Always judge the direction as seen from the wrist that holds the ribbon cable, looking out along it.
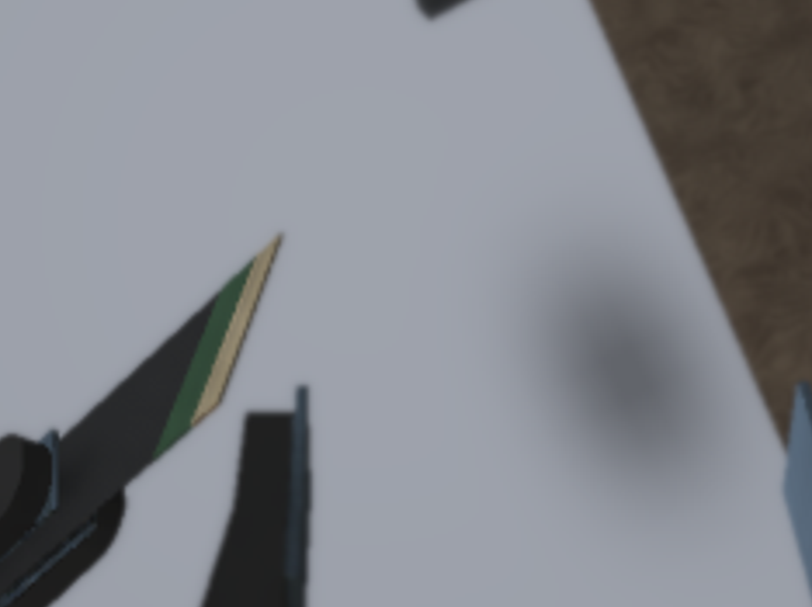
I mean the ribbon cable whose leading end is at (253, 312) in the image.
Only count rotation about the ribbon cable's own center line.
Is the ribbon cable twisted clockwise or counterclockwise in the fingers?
Counterclockwise

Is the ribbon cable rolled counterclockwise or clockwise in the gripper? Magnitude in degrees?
Counterclockwise, 21°
